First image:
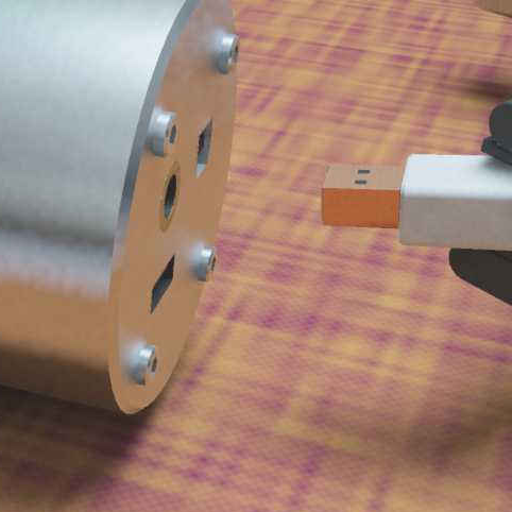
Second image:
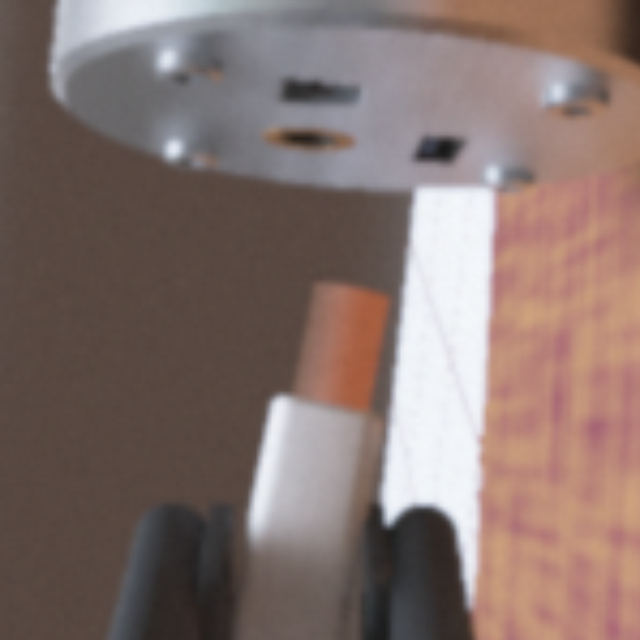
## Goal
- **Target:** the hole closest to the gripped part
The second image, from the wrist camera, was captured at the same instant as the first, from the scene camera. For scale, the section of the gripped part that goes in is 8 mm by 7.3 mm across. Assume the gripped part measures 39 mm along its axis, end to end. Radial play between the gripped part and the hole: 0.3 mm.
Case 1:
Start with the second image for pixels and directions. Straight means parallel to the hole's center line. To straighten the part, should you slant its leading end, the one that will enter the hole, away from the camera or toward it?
toward
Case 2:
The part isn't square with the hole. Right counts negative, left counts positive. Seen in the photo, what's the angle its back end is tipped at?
7.2°
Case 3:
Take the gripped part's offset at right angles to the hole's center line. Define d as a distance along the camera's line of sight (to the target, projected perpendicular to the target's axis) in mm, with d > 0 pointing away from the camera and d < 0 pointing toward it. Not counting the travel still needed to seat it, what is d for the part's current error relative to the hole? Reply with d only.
1
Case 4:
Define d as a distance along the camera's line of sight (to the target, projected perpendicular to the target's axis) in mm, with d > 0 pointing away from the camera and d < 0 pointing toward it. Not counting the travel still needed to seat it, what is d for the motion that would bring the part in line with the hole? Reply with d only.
-1
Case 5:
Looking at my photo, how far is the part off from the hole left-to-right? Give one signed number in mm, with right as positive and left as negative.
+4 mm
